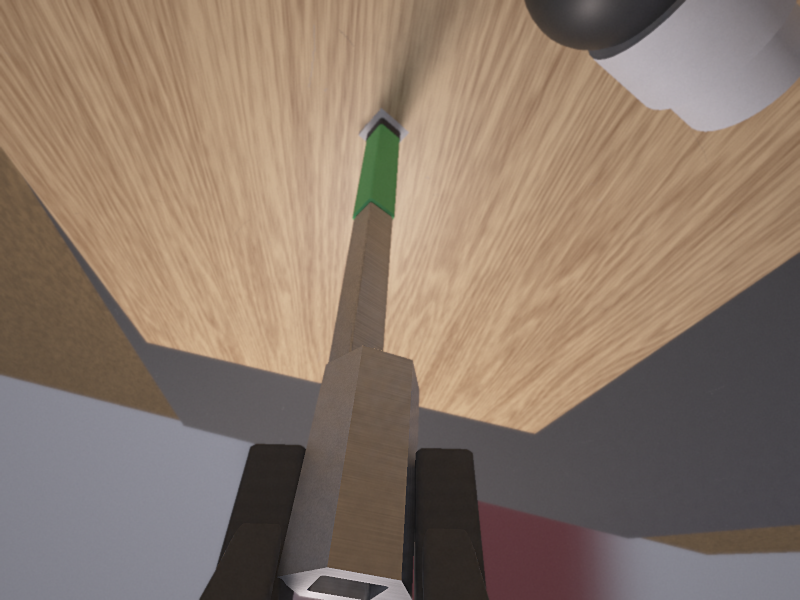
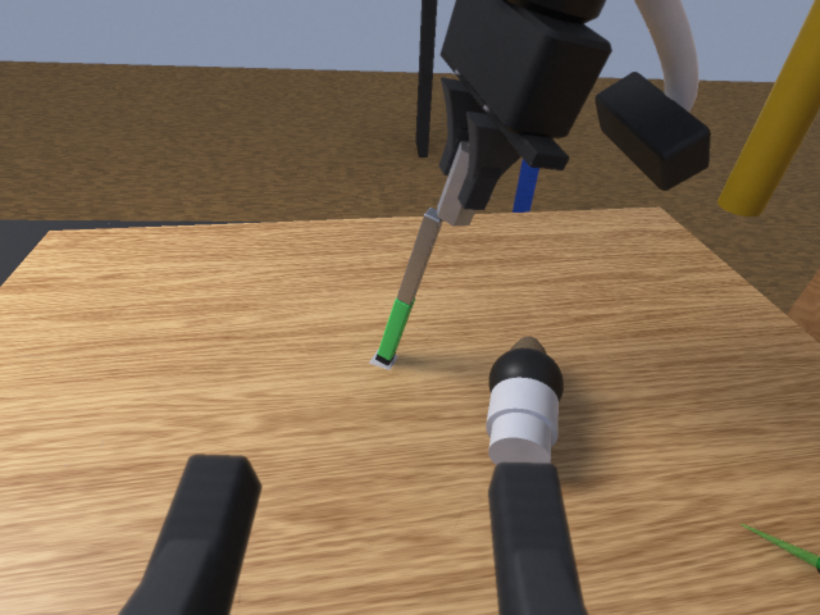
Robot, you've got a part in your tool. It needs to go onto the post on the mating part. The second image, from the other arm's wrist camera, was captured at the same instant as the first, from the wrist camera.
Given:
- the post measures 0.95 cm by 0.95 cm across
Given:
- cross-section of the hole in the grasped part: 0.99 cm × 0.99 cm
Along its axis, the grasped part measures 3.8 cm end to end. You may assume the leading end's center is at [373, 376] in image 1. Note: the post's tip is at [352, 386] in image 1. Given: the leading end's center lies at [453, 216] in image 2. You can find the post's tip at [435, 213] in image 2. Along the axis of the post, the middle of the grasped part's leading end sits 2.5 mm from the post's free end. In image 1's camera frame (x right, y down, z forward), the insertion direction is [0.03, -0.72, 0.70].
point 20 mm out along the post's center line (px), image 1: [341, 475]
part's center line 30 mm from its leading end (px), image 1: [353, 532]
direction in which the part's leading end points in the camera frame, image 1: [0.06, -0.70, 0.72]
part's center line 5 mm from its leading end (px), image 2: [456, 208]
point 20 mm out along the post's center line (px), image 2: [446, 181]
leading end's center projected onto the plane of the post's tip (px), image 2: [451, 220]
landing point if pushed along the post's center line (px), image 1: [374, 366]
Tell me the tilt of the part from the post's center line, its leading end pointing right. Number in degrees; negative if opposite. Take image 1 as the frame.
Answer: 2
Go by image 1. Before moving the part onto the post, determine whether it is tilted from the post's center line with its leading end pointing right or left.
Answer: right
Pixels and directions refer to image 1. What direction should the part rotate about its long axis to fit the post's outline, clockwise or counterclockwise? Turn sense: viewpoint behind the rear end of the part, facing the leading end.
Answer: clockwise
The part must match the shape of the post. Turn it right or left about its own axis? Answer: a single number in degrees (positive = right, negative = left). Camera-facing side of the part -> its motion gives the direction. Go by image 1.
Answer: 20
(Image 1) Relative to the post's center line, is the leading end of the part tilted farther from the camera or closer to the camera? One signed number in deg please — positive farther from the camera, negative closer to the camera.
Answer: 1
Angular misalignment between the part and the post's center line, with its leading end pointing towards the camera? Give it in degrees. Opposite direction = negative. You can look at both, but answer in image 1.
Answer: -1
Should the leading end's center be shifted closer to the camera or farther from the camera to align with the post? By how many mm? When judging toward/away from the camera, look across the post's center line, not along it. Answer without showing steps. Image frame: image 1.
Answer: farther, 8.3 mm
